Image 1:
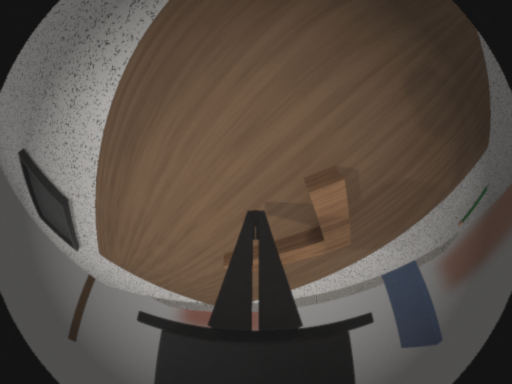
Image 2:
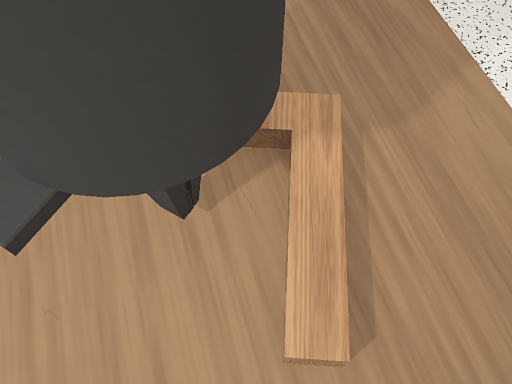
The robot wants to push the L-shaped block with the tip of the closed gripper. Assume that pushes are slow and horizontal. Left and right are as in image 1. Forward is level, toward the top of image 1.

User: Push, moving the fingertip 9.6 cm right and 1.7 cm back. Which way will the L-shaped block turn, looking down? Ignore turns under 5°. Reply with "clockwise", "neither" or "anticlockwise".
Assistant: clockwise

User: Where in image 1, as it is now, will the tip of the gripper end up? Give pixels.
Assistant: [363, 225]

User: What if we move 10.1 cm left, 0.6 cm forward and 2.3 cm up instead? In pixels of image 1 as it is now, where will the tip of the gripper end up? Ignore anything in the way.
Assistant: [122, 227]

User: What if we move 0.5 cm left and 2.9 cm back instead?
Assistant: [249, 239]

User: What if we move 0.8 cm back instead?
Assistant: [255, 222]
